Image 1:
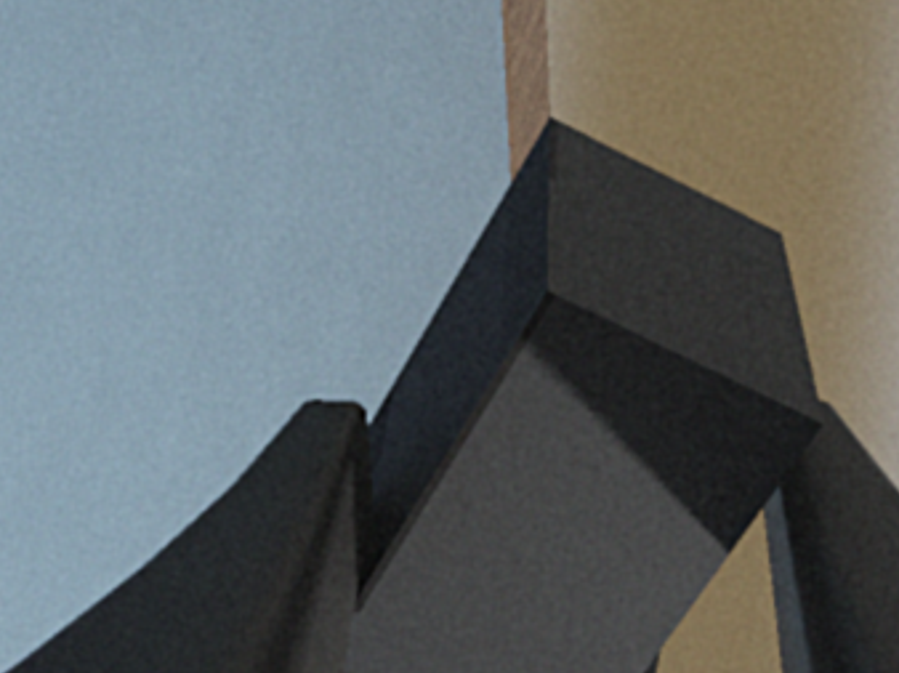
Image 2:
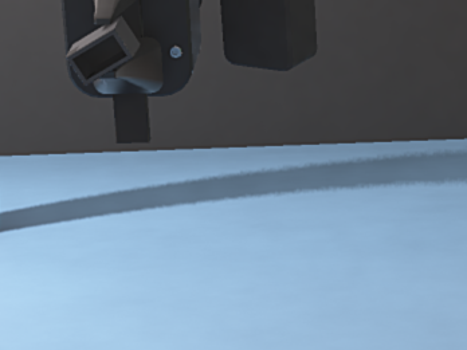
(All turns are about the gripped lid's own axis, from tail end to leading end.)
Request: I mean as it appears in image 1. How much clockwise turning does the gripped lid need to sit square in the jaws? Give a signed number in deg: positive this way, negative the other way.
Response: -29
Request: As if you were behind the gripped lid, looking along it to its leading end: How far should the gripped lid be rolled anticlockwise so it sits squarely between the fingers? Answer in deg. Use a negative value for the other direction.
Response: +29
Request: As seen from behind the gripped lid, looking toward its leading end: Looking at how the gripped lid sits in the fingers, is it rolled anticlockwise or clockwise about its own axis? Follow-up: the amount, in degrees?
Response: 29 deg clockwise
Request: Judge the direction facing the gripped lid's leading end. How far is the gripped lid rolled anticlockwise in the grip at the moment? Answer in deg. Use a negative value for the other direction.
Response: +29
